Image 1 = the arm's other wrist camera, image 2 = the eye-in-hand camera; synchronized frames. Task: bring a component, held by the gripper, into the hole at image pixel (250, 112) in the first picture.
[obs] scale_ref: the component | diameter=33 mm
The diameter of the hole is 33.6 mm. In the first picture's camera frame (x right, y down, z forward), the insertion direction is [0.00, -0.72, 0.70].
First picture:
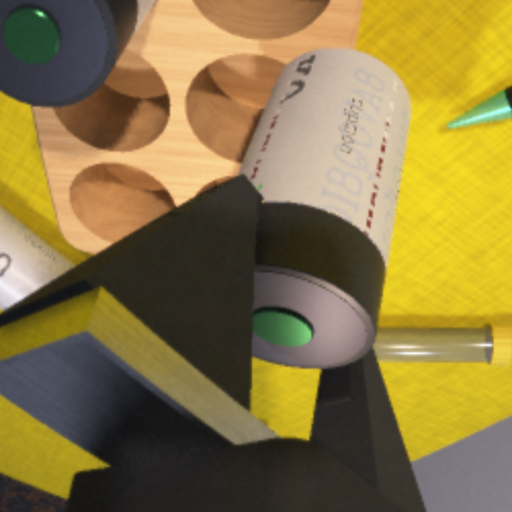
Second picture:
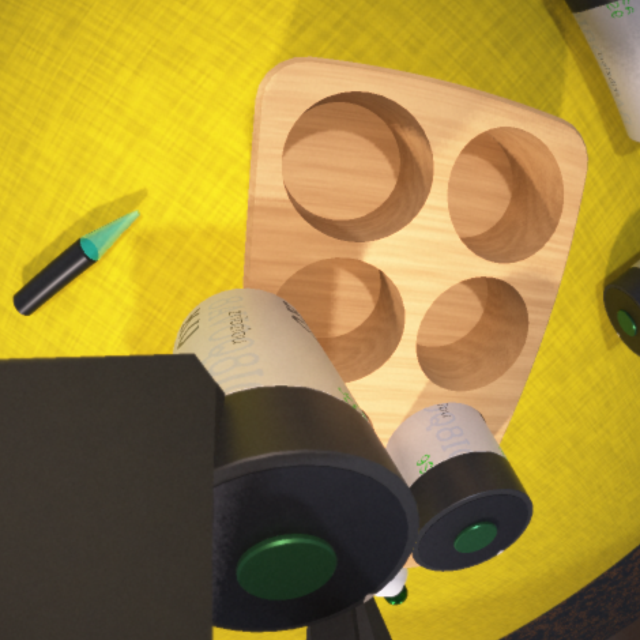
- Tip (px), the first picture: (341, 105)
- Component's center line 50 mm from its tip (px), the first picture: (295, 273)
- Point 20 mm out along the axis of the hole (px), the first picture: (238, 162)
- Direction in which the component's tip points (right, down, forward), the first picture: [0.14, -0.77, 0.63]
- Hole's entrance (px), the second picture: (337, 325)
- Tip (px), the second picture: (243, 355)
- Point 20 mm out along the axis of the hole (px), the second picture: (351, 367)
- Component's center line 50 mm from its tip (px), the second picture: (272, 502)
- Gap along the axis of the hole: 4.1 mm
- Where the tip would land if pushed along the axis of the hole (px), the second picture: (244, 347)
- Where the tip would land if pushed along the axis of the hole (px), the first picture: (342, 95)
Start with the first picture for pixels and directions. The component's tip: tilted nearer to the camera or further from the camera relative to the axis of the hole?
Nearer
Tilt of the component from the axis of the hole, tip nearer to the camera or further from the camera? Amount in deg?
Nearer, 6 degrees
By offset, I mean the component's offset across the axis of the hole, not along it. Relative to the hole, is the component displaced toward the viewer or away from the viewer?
Toward the viewer
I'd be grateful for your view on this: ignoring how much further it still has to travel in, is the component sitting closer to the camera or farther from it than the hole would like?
closer
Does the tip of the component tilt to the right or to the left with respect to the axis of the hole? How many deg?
Right, 7 degrees
